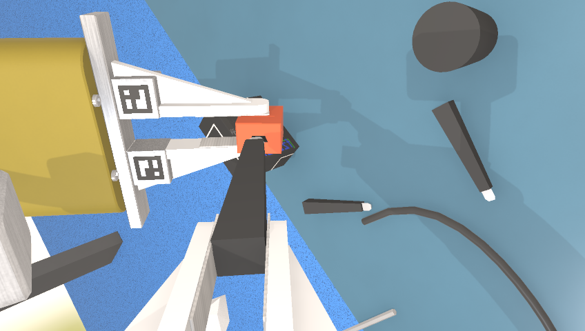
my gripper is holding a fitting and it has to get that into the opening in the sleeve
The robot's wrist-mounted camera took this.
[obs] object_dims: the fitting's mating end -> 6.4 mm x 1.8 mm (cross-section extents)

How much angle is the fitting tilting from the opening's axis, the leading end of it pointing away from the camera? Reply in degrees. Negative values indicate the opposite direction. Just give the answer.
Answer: 0.8

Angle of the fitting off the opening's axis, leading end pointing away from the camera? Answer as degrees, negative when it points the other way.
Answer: 0.8

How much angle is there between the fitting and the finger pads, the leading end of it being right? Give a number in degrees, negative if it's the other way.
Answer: 0.0

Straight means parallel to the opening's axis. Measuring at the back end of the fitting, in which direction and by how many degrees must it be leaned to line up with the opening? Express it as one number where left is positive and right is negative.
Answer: +2.7°

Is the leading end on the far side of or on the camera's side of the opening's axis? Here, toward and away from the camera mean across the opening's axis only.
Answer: camera's side

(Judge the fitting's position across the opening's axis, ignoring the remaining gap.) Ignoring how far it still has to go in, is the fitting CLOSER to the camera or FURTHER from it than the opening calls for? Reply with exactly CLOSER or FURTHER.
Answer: CLOSER

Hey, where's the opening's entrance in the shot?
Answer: (258, 139)

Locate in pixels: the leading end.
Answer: (256, 138)

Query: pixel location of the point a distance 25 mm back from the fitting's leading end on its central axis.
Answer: (252, 167)

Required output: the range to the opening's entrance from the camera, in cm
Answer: 16.0 cm

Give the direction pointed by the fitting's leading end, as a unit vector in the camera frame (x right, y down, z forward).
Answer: [-0.04, -0.46, 0.89]

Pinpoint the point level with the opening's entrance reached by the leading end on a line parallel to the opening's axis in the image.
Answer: (258, 128)

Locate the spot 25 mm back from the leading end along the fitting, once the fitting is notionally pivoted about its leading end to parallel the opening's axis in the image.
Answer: (248, 167)
